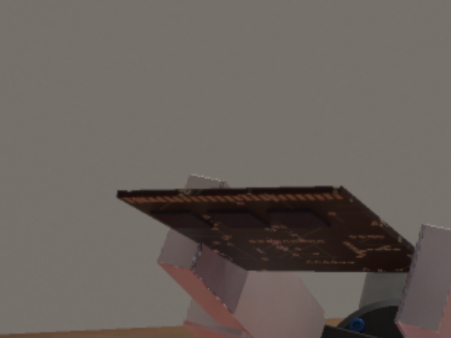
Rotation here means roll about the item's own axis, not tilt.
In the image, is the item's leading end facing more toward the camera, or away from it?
Toward

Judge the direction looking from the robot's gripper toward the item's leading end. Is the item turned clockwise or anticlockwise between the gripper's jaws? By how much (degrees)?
Clockwise, 11°

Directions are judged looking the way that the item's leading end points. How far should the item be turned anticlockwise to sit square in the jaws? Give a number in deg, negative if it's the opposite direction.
11

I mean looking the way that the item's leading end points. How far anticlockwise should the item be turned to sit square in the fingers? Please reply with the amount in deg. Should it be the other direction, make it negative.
11

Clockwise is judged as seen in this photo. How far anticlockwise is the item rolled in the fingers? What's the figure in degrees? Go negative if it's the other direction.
11
